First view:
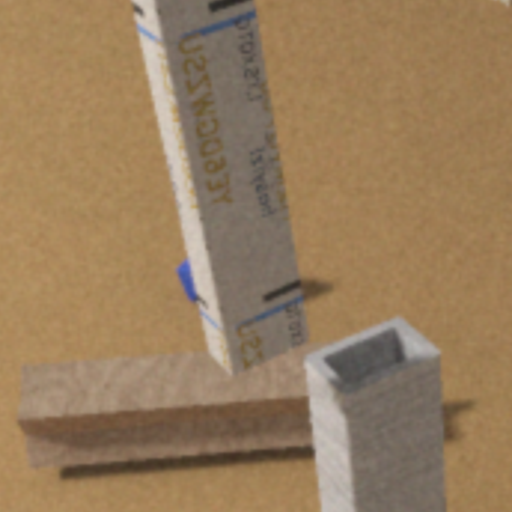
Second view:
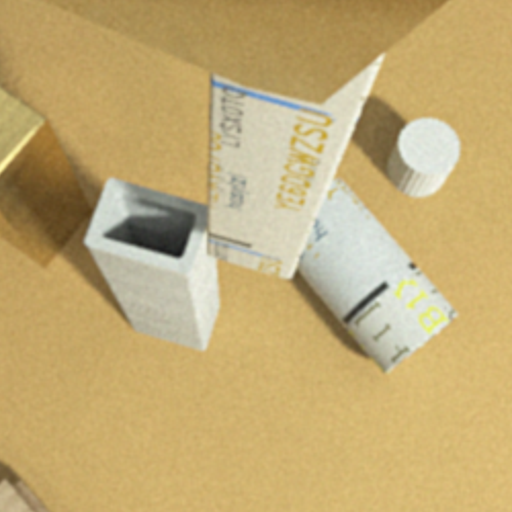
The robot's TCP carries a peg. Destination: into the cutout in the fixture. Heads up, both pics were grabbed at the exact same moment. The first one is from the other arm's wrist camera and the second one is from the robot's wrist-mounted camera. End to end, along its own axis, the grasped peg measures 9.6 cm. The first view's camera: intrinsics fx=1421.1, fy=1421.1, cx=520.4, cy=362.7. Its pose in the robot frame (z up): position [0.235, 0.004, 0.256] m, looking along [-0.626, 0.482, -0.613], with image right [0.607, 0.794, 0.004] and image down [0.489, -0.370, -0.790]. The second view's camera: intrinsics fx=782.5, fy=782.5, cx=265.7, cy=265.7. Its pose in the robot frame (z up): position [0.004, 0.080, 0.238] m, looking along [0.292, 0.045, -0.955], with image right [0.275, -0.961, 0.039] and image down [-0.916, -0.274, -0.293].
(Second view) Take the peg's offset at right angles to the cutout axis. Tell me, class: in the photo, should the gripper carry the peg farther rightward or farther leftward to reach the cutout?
It should carry it farther leftward.
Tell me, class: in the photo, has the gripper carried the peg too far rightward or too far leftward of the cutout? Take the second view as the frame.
It has carried it too far rightward.
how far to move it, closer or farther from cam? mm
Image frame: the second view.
farther, 10 mm
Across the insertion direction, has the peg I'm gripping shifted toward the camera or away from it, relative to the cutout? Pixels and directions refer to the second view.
It has shifted toward the camera.
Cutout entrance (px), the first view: (372, 354)
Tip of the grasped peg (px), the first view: (260, 348)
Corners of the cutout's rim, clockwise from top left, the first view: (319, 358), (395, 326), (424, 351), (348, 385)
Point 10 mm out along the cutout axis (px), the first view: (369, 311)
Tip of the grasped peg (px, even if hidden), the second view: (254, 245)
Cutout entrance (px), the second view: (149, 225)
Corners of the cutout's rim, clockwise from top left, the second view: (116, 190), (198, 213), (182, 260), (99, 236)
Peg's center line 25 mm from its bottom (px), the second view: (265, 196)
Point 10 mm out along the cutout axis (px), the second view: (143, 206)
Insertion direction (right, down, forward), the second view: [-0.04, 0.29, 0.96]
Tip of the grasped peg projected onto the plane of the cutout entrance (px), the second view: (253, 262)
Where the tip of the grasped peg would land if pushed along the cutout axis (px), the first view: (266, 394)
